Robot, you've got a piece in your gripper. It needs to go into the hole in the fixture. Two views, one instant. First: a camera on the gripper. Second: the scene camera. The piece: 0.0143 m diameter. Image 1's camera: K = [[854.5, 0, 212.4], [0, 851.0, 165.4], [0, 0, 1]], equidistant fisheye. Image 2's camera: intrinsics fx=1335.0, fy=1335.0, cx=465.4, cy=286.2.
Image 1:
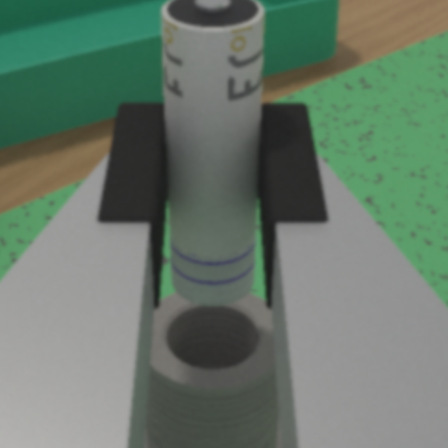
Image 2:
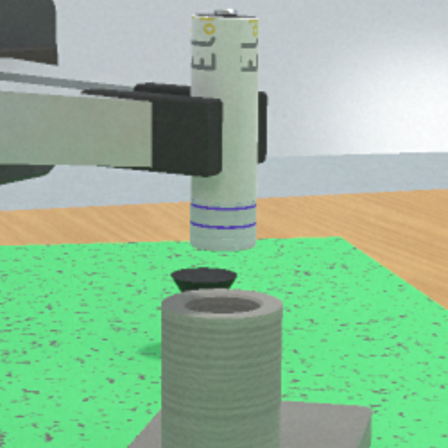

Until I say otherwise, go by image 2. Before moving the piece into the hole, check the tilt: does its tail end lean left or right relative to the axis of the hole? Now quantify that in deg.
0°
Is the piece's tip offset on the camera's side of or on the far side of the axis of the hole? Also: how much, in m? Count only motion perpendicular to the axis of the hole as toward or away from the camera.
0.0000 m
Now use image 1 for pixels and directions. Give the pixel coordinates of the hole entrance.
(212, 333)
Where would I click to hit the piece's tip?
(212, 279)
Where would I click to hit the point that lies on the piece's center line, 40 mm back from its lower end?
(212, 71)
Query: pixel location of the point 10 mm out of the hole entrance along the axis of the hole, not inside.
(212, 292)
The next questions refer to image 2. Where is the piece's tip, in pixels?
(223, 246)
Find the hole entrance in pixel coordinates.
(222, 303)
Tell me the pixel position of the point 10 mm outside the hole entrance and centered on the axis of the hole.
(222, 259)
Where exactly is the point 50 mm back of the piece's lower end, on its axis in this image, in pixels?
(225, 15)
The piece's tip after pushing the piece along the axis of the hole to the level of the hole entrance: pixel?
(222, 303)
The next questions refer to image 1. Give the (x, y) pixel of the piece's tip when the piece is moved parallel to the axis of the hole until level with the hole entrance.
(212, 333)
